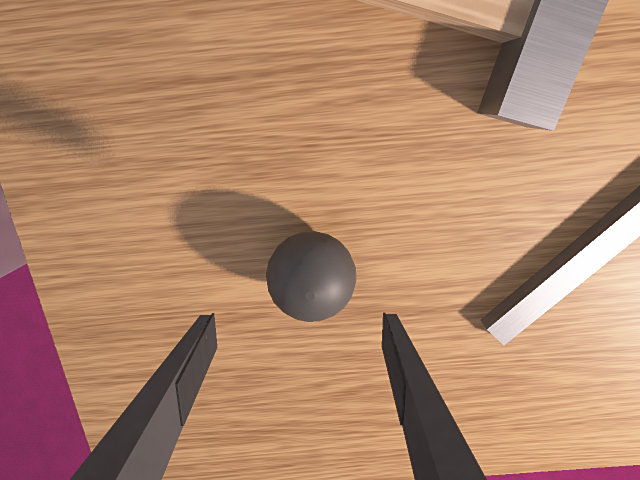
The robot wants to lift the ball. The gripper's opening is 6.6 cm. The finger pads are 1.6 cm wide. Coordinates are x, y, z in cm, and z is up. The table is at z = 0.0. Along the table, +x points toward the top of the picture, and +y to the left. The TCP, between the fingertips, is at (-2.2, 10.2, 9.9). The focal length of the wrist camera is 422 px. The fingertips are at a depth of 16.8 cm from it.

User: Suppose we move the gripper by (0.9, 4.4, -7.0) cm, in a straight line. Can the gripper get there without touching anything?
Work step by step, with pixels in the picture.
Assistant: Path of the gripper's tip: (299, 330) to (224, 248)
Height above the table: 9.9 cm to 2.9 cm
After 6.0 cm, a finger hits the ball at (308, 280).
Answer: No.
